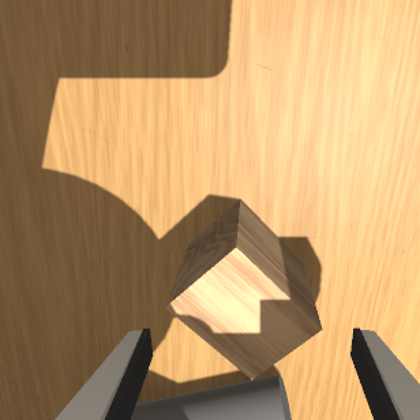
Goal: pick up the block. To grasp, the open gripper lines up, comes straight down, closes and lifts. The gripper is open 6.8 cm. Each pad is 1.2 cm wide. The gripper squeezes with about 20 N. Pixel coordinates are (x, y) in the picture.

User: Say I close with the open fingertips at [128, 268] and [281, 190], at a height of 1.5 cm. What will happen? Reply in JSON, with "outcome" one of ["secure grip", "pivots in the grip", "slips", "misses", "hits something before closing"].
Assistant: {"outcome": "slips"}
